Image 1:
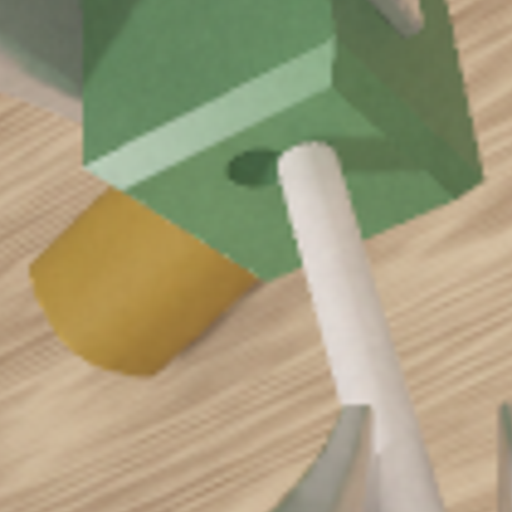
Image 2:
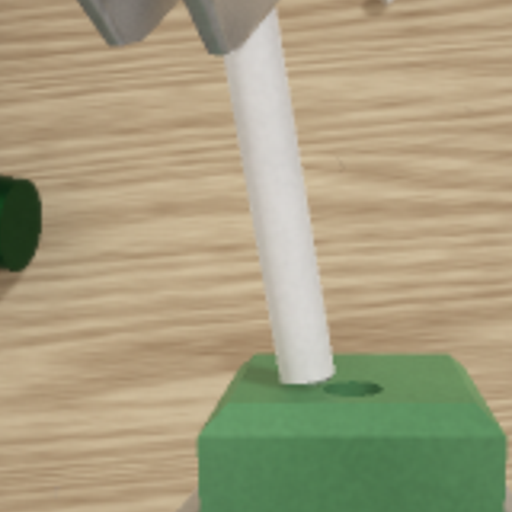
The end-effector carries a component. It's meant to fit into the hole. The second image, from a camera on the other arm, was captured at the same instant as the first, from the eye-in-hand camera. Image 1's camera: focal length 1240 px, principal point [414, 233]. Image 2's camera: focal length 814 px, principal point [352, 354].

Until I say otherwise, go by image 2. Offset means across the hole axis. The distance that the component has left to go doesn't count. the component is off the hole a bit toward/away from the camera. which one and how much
away, 1.1 mm
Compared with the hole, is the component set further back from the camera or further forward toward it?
Further back
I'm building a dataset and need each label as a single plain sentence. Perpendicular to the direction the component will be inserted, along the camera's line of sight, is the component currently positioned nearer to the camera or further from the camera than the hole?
It is positioned further from the camera.
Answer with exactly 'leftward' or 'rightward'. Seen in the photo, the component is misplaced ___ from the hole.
leftward
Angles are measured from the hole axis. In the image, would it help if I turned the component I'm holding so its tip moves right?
No
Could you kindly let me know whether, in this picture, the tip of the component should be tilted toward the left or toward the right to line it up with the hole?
The tip should be tilted toward the left.
